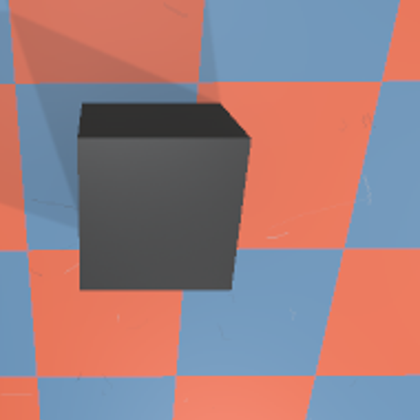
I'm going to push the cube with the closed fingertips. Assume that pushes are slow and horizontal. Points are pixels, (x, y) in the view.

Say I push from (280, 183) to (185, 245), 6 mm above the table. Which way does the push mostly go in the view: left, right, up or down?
left

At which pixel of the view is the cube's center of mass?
(153, 192)

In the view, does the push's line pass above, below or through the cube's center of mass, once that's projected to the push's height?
Below it

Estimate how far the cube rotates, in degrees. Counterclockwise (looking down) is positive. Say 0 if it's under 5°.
-29
